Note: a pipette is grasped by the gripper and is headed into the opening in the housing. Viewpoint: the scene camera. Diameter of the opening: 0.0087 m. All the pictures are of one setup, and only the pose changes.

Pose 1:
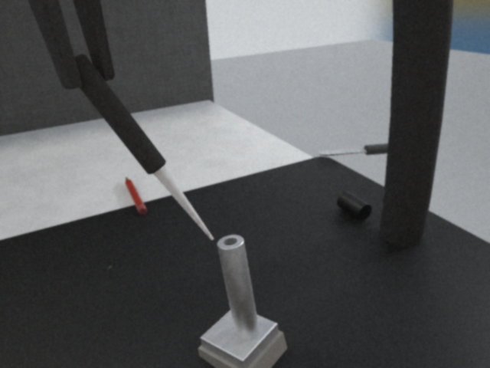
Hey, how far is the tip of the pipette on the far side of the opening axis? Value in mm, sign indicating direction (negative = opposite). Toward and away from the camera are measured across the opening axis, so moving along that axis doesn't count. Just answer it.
6.5

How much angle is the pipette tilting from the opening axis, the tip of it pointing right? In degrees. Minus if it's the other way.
24

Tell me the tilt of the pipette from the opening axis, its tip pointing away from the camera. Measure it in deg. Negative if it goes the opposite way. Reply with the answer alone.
-5

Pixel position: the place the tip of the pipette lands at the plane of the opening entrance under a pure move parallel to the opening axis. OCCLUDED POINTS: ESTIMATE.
(212, 239)

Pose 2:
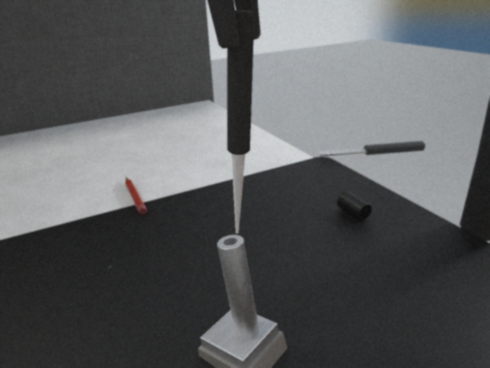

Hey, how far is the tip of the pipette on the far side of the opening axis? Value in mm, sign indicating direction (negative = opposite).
6.5

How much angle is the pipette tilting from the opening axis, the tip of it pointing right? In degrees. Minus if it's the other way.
-9

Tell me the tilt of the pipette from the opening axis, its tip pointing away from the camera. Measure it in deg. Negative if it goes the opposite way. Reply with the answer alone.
7

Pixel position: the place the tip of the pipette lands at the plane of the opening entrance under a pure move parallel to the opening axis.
(237, 234)

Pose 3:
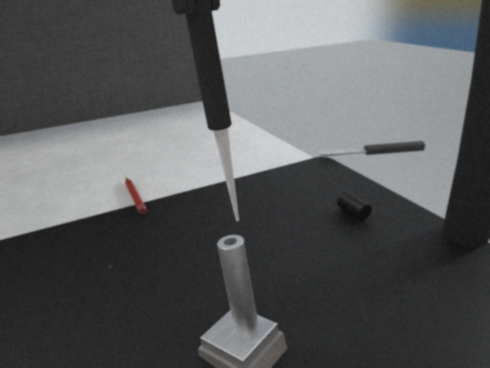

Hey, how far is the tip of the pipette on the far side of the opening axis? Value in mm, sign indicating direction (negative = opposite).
-5.5

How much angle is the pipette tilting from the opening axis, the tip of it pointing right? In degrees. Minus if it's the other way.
1

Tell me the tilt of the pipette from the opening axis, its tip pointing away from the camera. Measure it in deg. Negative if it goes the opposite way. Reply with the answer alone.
-2

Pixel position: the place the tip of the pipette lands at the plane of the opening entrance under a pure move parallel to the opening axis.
(241, 244)

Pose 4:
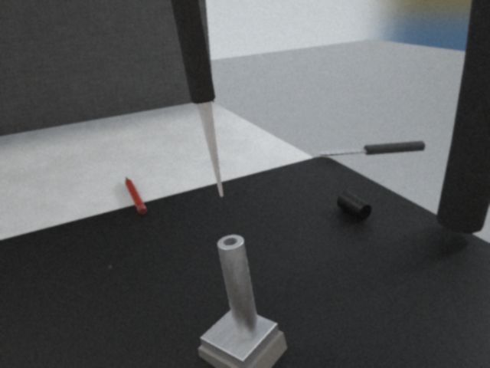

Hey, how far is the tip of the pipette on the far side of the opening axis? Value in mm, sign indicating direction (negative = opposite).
0.0

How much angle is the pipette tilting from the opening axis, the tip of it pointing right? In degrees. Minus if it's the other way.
0

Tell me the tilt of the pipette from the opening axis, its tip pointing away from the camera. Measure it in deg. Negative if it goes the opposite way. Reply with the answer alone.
0

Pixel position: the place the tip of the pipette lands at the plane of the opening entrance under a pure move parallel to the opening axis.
(230, 241)

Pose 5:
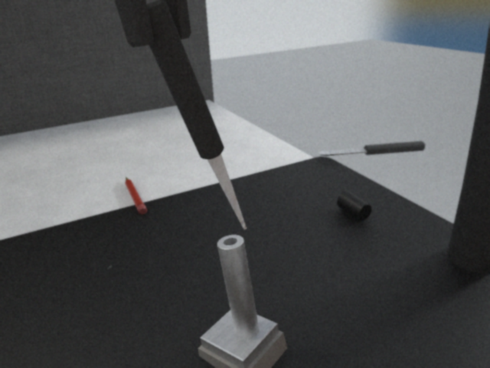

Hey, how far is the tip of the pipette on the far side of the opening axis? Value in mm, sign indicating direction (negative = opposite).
-7.4

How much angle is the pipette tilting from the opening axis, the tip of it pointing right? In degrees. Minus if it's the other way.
10

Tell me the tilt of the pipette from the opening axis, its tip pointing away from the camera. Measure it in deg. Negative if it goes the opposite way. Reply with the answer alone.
15

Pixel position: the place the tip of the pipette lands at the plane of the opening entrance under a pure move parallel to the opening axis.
(247, 244)

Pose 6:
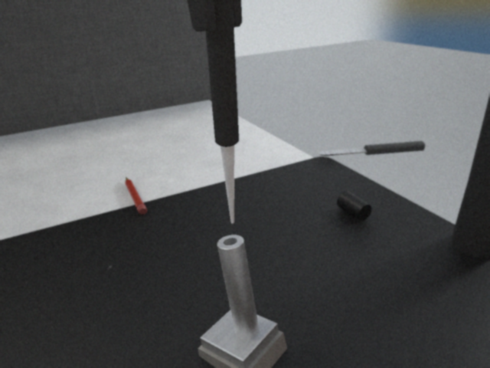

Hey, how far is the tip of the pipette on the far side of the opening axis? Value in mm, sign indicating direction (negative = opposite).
4.1

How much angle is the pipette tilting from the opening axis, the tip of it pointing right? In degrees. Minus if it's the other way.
-5

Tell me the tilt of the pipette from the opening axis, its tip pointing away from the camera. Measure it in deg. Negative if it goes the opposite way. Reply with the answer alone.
13

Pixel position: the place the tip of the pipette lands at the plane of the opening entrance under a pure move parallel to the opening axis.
(235, 237)

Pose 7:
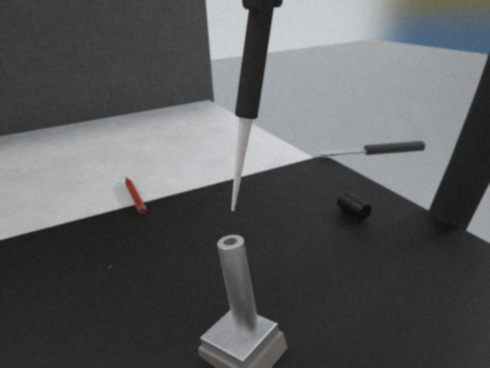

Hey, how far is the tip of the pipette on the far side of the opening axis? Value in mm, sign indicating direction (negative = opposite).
1.4

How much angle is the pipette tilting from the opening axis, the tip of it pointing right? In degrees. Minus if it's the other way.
-17

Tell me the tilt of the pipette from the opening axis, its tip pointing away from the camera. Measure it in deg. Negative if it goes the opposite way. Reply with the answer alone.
-6

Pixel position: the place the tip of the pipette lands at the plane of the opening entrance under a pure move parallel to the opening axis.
(238, 238)

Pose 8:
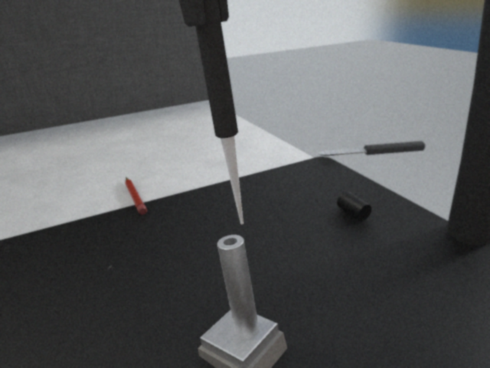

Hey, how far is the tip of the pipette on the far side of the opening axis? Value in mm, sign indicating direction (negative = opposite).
0.7

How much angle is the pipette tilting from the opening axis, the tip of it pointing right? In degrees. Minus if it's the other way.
0

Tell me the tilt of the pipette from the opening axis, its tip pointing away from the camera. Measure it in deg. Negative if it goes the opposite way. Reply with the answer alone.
0

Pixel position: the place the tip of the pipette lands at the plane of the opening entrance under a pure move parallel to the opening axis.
(244, 238)
